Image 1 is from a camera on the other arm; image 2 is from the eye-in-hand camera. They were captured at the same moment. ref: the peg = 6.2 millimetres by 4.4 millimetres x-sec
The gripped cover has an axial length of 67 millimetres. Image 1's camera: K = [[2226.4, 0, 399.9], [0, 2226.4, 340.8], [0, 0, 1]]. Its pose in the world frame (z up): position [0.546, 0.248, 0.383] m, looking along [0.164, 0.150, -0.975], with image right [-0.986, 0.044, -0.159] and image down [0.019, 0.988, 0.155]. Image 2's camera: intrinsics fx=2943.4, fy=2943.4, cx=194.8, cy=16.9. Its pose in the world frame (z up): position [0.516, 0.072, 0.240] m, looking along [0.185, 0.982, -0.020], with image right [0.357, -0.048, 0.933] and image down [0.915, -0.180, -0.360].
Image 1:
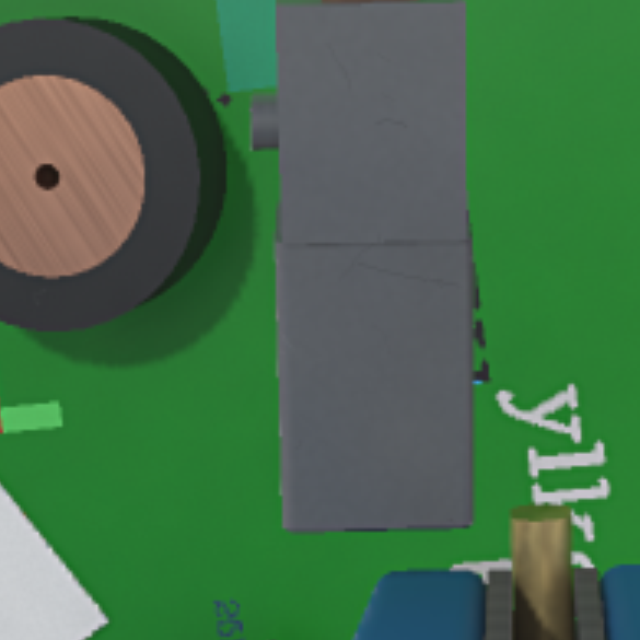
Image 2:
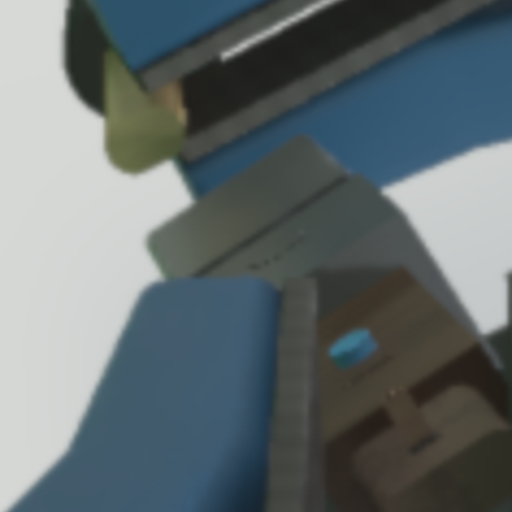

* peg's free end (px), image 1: [540, 512]
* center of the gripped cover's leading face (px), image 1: [375, 497]
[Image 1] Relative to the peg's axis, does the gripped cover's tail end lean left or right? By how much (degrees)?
right, 2°
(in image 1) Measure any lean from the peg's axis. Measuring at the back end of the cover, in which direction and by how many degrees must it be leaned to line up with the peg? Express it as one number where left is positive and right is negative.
+2°
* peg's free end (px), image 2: [144, 140]
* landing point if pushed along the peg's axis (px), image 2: [267, 246]
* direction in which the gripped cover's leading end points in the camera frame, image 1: [0.01, 0.97, 0.25]
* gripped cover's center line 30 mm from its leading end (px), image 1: [368, 67]
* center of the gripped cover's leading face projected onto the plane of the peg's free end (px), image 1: [377, 529]
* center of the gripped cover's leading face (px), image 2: [269, 254]
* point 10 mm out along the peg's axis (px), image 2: [145, 173]
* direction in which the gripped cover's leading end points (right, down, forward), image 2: [-0.12, -0.10, 0.99]
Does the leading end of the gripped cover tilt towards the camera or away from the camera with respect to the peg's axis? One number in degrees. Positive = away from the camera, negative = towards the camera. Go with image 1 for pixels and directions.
7
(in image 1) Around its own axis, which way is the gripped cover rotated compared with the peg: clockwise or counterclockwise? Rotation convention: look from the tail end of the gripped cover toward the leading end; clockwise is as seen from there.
counterclockwise
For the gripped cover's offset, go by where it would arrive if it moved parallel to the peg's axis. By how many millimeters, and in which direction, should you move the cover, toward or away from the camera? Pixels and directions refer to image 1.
4 mm away from the camera
